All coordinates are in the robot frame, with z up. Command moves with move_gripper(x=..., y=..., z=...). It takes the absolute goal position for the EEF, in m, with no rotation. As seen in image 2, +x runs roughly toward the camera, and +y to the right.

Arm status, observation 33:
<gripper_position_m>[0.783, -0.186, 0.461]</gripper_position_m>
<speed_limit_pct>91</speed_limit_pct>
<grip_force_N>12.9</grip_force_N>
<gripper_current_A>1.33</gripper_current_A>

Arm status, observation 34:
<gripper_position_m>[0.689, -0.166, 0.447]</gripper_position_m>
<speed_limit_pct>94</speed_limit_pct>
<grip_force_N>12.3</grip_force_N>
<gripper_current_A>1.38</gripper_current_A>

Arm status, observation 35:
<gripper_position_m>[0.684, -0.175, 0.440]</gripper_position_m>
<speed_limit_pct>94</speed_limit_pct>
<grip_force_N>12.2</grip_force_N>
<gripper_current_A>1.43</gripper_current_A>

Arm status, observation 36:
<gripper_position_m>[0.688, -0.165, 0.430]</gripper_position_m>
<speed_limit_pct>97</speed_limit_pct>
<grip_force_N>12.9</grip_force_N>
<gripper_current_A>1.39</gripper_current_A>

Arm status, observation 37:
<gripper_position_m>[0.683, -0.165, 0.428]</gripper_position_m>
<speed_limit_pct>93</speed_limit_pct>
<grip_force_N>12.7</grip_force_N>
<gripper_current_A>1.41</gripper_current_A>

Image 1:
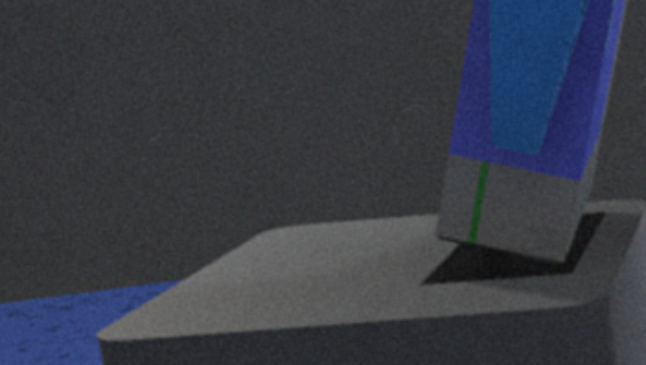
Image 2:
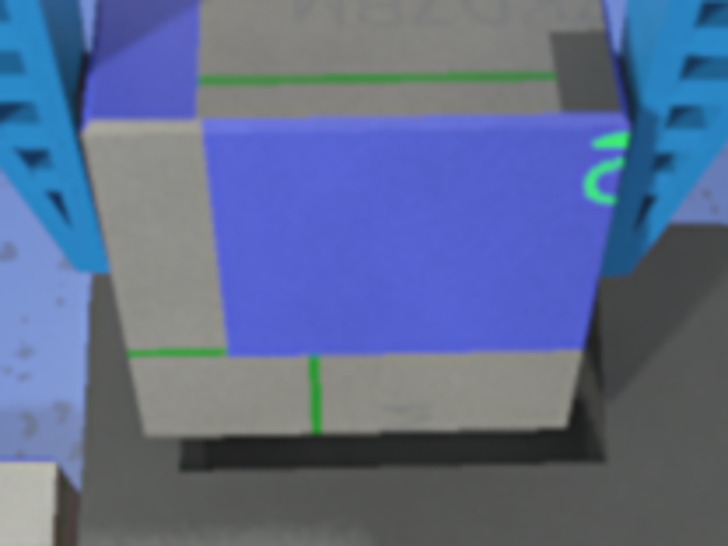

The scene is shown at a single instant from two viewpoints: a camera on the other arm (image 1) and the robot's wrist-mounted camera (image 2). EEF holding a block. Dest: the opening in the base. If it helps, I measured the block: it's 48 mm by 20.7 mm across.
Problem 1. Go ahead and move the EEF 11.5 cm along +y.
move_gripper(x=0.683, y=-0.050, z=0.428)
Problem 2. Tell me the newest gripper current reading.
1.41 A
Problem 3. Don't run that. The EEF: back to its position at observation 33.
move_gripper(x=0.783, y=-0.186, z=0.461)
